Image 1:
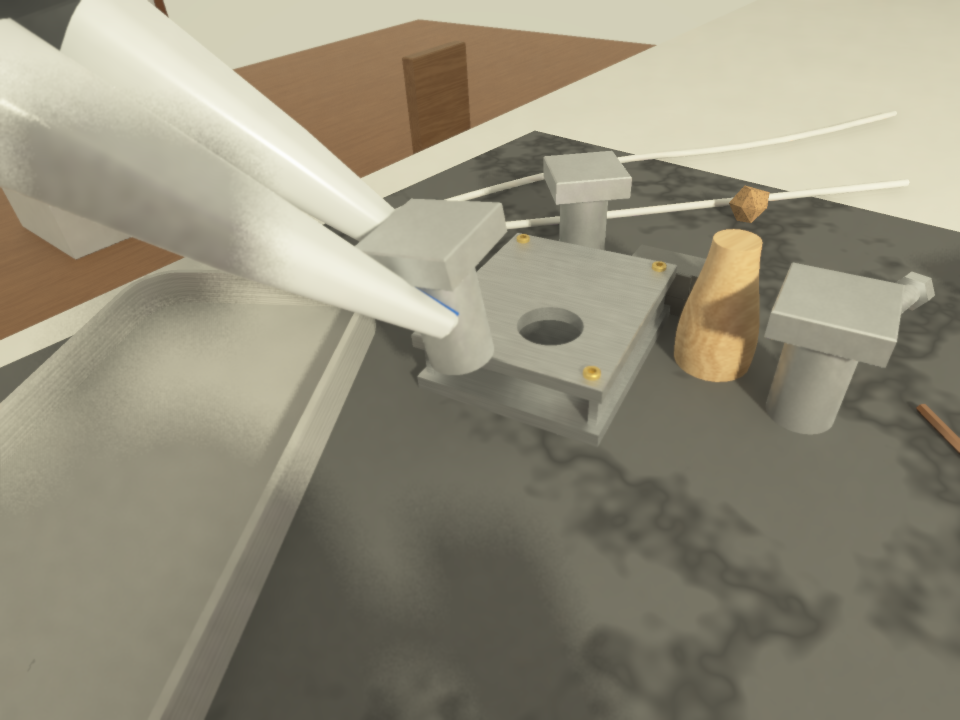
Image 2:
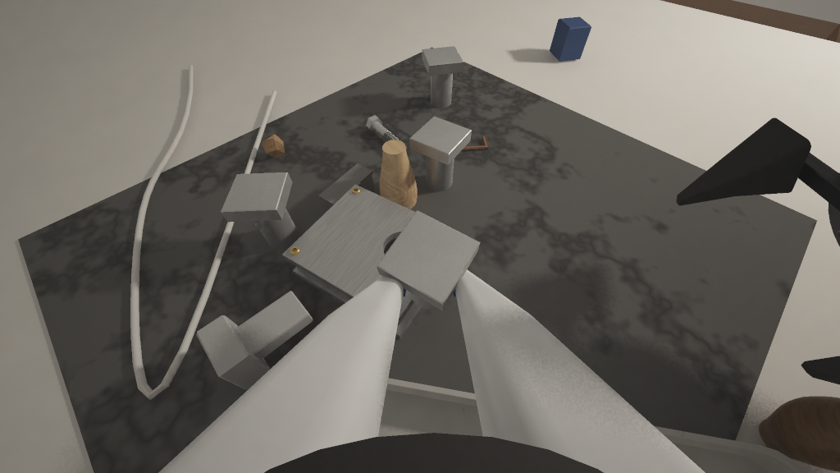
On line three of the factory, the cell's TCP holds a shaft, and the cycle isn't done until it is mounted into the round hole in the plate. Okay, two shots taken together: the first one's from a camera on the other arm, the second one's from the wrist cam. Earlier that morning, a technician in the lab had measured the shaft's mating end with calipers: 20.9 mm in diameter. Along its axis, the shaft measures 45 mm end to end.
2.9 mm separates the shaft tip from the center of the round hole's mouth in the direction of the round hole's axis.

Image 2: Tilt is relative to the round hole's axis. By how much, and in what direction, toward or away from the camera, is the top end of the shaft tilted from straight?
9° toward the camera
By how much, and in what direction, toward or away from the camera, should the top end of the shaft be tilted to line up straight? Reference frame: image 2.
9° away from the camera
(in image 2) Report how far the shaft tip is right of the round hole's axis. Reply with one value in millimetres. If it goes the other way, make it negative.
+13.9
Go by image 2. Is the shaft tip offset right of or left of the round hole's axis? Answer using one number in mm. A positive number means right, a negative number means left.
+13.9
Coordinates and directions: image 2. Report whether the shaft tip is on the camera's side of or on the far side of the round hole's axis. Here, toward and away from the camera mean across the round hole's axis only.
Camera's side
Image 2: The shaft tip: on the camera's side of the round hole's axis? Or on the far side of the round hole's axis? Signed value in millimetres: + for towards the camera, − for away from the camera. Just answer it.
+31.3
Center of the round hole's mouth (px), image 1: (550, 325)
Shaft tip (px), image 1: (461, 353)
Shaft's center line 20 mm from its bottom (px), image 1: (447, 301)
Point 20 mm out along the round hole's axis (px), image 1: (551, 274)
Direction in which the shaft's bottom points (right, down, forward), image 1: [0.20, 0.77, 0.61]
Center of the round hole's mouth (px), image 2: (401, 246)
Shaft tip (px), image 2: (429, 289)
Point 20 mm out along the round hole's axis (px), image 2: (399, 225)
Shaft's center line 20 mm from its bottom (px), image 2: (429, 275)
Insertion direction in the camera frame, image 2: [0.00, 0.59, 0.81]
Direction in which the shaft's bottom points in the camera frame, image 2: [0.00, 0.46, 0.89]
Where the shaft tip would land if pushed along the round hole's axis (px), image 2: (429, 292)
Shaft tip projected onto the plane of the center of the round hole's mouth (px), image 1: (462, 360)
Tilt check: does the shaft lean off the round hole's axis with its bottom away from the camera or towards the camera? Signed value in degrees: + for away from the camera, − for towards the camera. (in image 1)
0
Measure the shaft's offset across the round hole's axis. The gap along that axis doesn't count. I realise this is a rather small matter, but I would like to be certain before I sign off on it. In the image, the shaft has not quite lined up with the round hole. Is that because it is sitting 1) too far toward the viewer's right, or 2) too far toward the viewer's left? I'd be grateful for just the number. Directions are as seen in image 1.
2
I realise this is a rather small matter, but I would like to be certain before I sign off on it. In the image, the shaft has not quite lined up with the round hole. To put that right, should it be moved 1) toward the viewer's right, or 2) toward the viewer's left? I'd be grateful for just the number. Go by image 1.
1
